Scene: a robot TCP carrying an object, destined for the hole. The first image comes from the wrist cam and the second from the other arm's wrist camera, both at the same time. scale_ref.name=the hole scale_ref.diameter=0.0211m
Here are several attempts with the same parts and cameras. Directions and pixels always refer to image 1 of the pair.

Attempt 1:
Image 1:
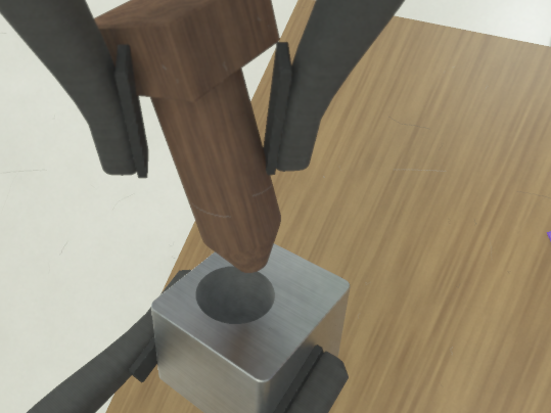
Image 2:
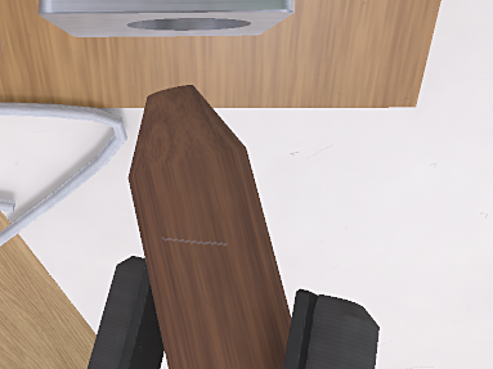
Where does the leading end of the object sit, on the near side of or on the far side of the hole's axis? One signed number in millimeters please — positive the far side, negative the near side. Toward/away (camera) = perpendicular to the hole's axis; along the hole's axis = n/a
0
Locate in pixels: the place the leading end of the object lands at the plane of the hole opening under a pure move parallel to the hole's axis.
(251, 292)
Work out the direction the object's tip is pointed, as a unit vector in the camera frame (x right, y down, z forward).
[0.26, 0.82, 0.51]

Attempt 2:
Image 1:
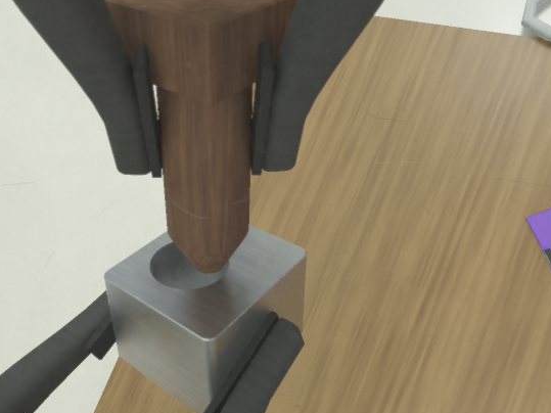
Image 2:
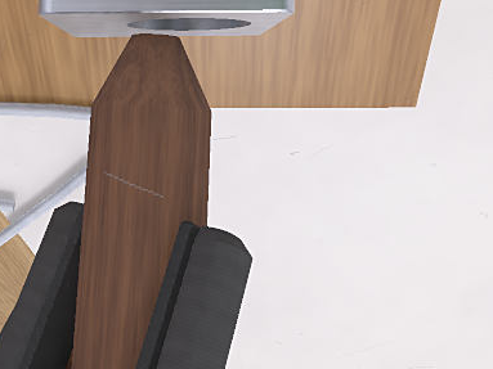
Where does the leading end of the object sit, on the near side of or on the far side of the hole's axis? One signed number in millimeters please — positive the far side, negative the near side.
-3
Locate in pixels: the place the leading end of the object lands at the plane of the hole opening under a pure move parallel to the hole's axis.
(209, 267)
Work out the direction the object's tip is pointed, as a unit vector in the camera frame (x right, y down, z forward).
[0.00, 0.83, 0.56]

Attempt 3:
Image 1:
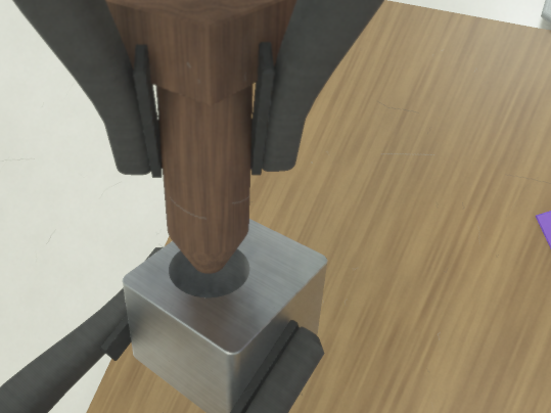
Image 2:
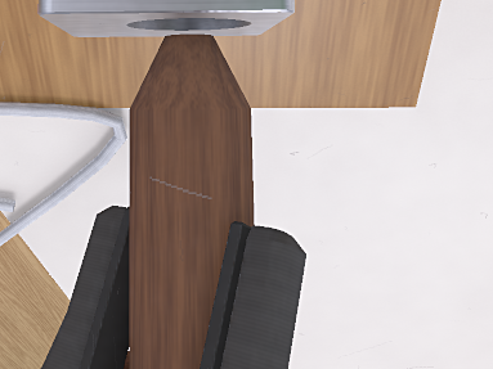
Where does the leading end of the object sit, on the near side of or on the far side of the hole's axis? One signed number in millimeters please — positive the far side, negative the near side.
0
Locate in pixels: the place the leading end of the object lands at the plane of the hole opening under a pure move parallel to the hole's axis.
(209, 267)
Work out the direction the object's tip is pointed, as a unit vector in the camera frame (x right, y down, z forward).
[0.00, 0.83, 0.56]
